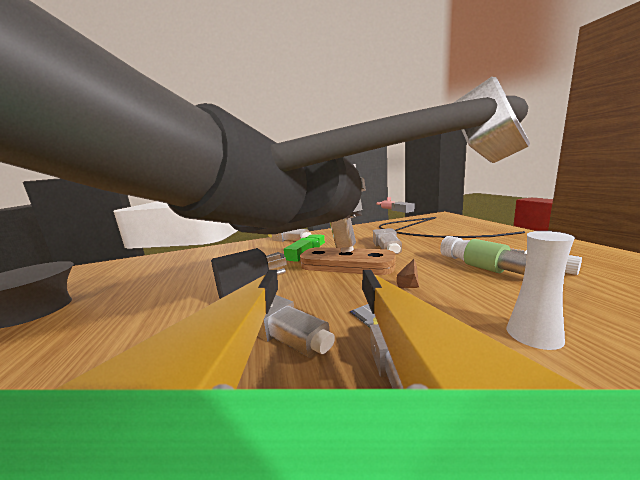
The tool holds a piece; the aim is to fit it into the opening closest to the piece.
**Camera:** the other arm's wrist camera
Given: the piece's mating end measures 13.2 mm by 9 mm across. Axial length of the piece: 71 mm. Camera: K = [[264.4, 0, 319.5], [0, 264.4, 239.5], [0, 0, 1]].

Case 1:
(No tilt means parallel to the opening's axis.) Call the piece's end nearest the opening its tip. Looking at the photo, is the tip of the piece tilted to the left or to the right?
To the right.

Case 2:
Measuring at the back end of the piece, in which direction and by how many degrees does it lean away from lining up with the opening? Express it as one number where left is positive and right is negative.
+10°

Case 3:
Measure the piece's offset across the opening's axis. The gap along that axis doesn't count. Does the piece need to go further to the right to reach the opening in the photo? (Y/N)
N

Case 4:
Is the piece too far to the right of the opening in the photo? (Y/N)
Y

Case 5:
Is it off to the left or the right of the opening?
right
